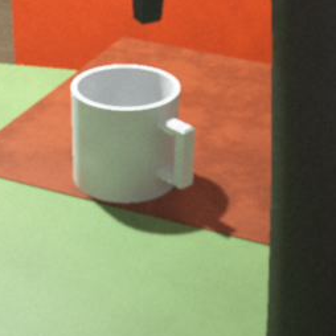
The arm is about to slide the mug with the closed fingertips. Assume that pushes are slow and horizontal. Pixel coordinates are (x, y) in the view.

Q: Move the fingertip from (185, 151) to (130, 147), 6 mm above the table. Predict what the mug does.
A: It slides, and turns counterclockwise by about 35° (seen from above).
